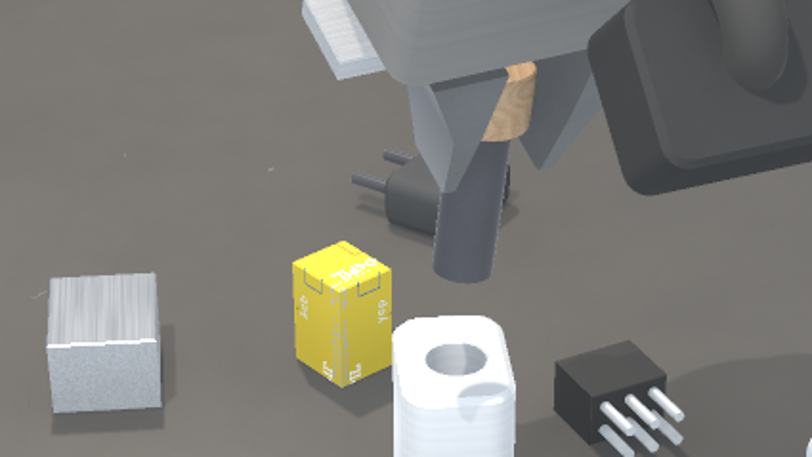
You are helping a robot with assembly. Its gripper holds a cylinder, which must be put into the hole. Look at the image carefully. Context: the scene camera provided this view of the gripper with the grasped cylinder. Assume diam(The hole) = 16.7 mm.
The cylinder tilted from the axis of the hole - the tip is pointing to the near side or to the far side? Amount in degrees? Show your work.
If it were straight, the cylinder would be seen about 59° from end-on
It's seen about 60° from end-on
Its back end leans 60 - 59 = 1° to the far side, so its tip points to the near side
=> near side, 1°
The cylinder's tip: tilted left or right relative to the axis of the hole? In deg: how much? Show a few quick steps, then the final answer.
Tip at [462, 267]
30 mm back along its center line: [475, 166]
If it were straight, that would be at [462, 166]
The difference has a component of 12.7 px right
At about 3.92 px/mm, that's 12.7 / 3.92 = 3.2 mm
Its back end leans asin(3.2 / 30) = 6° that way, so its tip points left
=> left, 6°
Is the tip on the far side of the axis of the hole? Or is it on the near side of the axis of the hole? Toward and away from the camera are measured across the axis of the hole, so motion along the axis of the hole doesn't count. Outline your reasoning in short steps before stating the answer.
Tip at [462, 267], hole at [456, 357]
Gap along the axis ≈ 30.2 mm
Pushed straight in, it lands at [461, 364]
Its miss has a component of 6.4 px to the near side
Scale that way ≈ 2.02 px/mm
Offset = 6.4 / 2.02 = 3.2 mm
=> near side
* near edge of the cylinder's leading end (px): [462, 283]
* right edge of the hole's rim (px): [486, 357]
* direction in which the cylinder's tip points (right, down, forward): [-0.08, 0.81, 0.58]
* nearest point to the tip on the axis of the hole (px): [456, 261]
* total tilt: 6°
